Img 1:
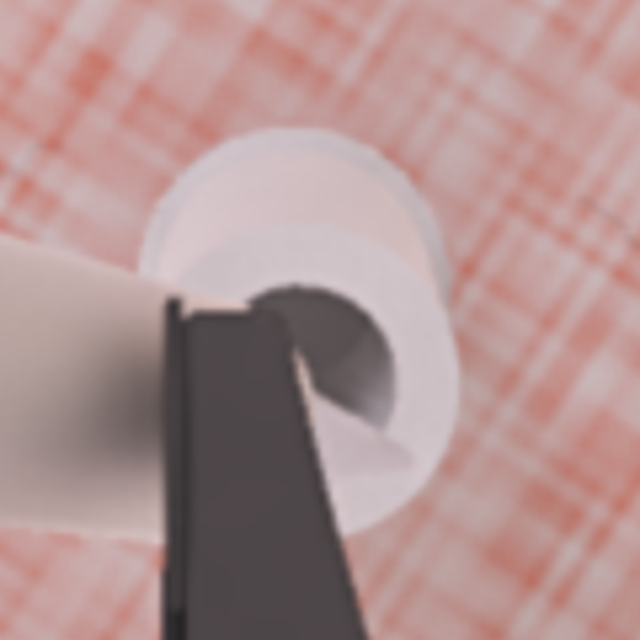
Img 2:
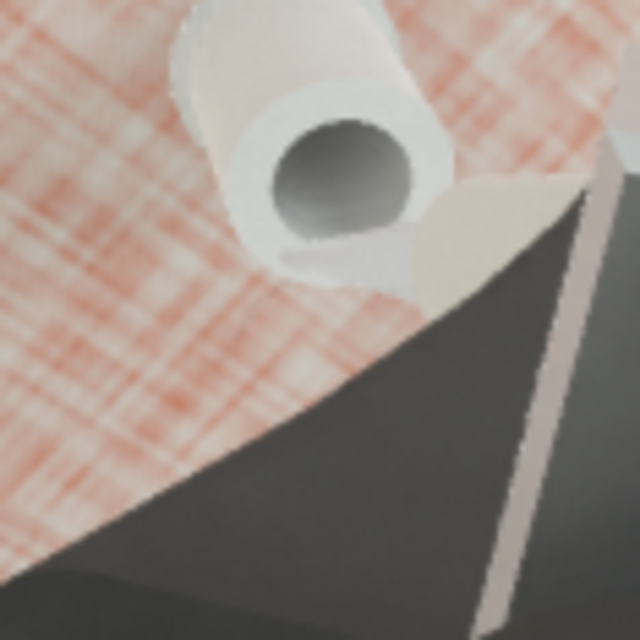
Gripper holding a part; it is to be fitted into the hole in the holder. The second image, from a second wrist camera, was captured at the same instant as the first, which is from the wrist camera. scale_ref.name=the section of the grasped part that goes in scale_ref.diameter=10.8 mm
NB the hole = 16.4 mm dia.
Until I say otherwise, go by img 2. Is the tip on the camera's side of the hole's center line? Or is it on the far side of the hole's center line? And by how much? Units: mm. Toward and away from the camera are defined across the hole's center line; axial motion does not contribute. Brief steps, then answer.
Img 2: tip at (287, 257), hole at (343, 184)
Img 1: tip at (401, 460), hole at (300, 381)
Let g be the gap along the axis, d the offset away from img 2's camera, and s the offset to the right in img 2
s ≈ -9.0 mm
In img 2 it looks 4.9 mm out along the axis: 0.45 g + 0.89 d + 0.04 s = 4.9
In img 1 it looks 6.7 mm out along the axis: 0.25 g - 0.42 d - 0.87 s = 6.7
Solving: g = 2.9 mm, d = 4.4 mm
Answer: Far side, 4.4 mm
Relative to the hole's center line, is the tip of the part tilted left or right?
Left
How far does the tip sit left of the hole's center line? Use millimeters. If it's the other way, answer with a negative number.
9.0
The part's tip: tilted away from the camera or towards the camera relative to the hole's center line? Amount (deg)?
Away, 14 deg
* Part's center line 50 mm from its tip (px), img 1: (114, 403)
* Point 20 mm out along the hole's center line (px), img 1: (304, 448)
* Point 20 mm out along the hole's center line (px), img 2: (379, 261)
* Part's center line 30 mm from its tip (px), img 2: (442, 261)
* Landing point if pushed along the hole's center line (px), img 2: (283, 245)
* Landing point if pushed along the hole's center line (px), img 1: (399, 449)
